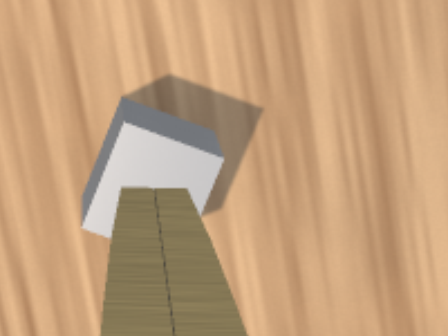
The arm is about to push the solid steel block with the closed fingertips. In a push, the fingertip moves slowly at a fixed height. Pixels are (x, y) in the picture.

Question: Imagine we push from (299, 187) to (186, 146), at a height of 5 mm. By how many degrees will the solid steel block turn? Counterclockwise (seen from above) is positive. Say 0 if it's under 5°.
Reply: 26

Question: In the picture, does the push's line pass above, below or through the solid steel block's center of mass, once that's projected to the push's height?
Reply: Above it

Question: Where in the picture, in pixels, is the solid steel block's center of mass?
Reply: (150, 177)

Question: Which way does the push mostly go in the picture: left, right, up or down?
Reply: left
